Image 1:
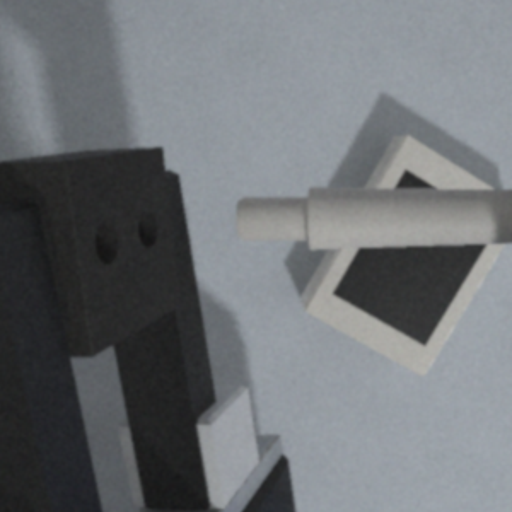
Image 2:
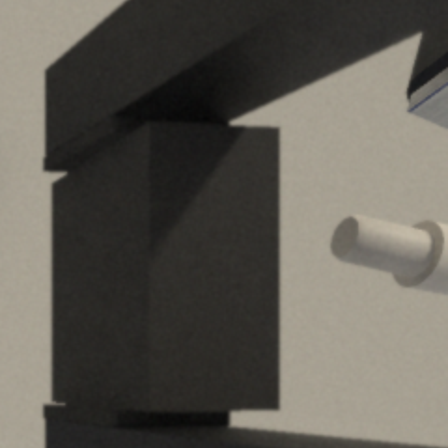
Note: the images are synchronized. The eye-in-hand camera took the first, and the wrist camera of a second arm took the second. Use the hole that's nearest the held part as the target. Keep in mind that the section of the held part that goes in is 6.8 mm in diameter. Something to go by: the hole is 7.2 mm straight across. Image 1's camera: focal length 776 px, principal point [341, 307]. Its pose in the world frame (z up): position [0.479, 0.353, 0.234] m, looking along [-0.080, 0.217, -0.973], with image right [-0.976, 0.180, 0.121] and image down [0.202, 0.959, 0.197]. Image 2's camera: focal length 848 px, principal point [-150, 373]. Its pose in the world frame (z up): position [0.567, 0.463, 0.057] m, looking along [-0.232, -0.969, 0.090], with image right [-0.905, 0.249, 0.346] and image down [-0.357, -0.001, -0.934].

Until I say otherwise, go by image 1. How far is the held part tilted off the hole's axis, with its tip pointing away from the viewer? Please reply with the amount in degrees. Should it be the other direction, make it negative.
-12

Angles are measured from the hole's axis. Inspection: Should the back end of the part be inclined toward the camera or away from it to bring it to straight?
The back end should be inclined 12° toward the camera.

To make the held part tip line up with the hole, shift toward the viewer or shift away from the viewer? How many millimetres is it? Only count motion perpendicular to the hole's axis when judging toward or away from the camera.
0 mm

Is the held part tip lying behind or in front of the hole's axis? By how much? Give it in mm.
0 mm
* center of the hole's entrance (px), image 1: [107, 243]
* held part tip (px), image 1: [239, 219]
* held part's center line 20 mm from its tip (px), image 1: [366, 217]
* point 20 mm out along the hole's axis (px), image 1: [220, 241]
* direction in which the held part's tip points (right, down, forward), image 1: [-1.00, 0.01, 0.03]
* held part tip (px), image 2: [344, 237]
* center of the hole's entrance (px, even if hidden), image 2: [202, 227]
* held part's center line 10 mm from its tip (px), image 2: [409, 252]
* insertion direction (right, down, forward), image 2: [-0.99, 0.00, -0.12]
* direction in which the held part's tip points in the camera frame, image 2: [-0.98, -0.21, -0.08]
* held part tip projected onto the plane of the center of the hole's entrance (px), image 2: [189, 233]
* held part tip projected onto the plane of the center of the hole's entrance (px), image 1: [105, 221]

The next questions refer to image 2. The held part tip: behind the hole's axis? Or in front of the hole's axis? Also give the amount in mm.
3 mm behind

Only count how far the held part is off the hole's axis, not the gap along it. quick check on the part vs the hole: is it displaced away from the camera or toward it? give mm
away from the camera, 3 mm

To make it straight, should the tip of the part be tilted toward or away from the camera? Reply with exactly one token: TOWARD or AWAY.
TOWARD

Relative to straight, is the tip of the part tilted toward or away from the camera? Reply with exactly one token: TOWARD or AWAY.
AWAY
